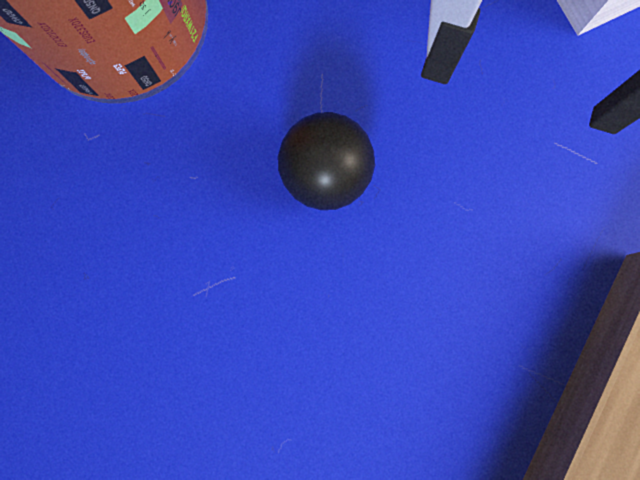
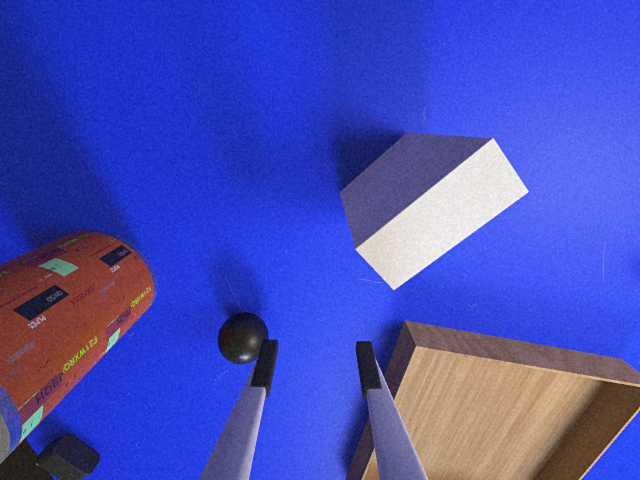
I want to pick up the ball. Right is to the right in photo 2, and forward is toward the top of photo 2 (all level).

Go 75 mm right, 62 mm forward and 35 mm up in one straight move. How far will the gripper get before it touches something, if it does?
All the way
